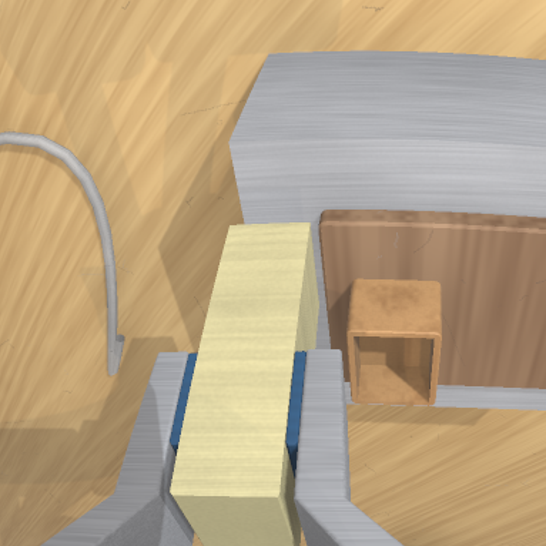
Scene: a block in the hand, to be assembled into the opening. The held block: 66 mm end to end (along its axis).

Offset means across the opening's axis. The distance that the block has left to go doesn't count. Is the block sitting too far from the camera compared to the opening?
No
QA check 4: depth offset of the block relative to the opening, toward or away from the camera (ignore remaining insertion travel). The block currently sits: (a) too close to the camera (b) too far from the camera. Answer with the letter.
a
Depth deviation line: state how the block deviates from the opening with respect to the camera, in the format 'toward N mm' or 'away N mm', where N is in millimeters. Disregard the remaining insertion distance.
toward 39.4 mm
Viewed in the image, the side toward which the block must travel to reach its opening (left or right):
Right
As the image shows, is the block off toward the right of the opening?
No
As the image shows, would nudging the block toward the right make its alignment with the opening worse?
No
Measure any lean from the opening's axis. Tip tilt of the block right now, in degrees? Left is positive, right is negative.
+2°
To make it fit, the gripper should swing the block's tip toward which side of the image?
Right
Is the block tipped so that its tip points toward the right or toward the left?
Its tip points toward the left.
